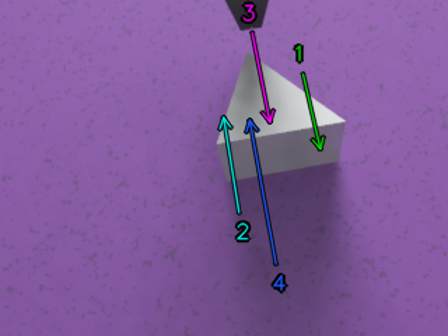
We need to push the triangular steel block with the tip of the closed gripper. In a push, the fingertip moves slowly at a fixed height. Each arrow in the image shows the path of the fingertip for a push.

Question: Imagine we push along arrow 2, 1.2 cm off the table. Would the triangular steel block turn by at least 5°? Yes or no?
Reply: Yes
